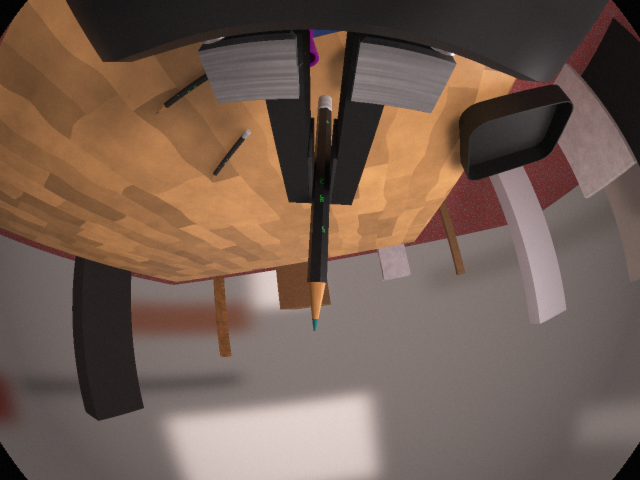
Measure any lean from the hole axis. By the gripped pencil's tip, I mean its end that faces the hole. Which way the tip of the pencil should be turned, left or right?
It should be turned to the left.
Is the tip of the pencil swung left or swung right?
It's swung right.
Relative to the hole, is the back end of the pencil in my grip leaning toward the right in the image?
No
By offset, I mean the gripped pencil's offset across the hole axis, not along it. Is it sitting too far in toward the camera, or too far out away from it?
Too far out away from it
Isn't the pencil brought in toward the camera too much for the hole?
No
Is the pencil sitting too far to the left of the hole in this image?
No
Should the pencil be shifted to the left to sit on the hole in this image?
Yes
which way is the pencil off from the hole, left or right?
right
